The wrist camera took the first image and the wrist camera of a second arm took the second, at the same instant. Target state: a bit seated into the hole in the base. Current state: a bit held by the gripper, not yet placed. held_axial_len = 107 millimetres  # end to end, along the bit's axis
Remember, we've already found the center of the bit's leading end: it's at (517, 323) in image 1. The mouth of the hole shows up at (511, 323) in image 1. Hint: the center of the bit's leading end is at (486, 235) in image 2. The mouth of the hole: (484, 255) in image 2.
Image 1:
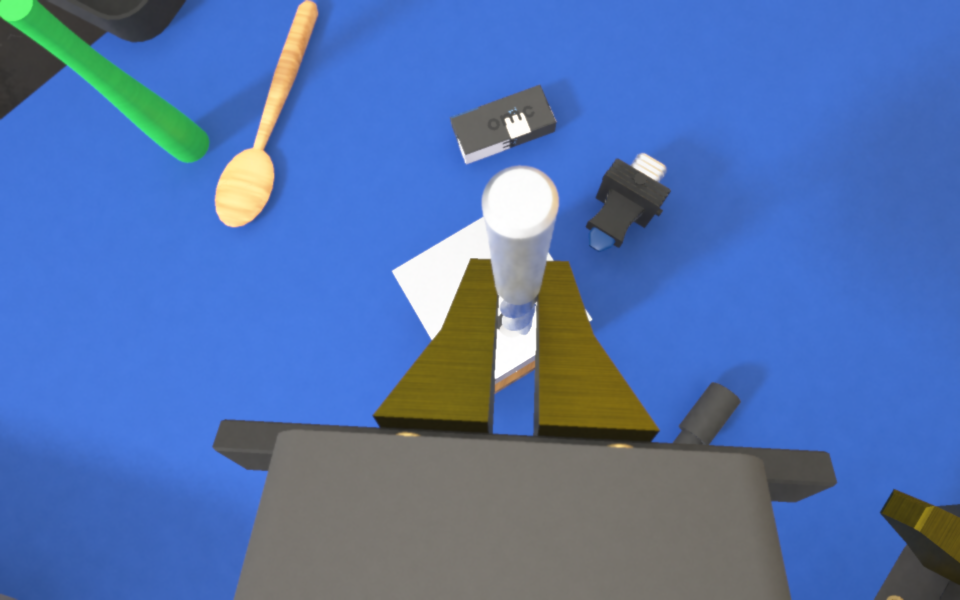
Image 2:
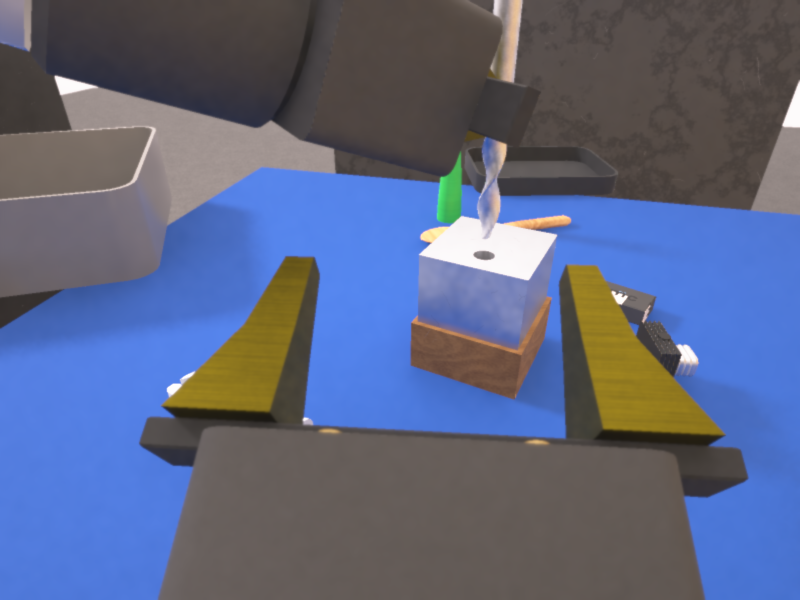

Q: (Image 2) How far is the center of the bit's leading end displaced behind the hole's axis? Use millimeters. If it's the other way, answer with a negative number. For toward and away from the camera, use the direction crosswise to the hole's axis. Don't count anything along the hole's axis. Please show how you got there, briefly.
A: Leading end at (486, 235), hole at (484, 255)
Gap along the axis ≈ 11.1 mm
Pushed straight in, it lands at (483, 257)
Its miss has a component of 2.5 px toward the viewer
Scale that way ≈ 0.99 px/mm
Offset = 2.5 / 0.99 = 2.5 mm
Answer: -2.5
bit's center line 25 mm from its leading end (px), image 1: (517, 310)
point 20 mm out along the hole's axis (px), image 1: (511, 313)
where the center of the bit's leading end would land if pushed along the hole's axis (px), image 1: (516, 328)
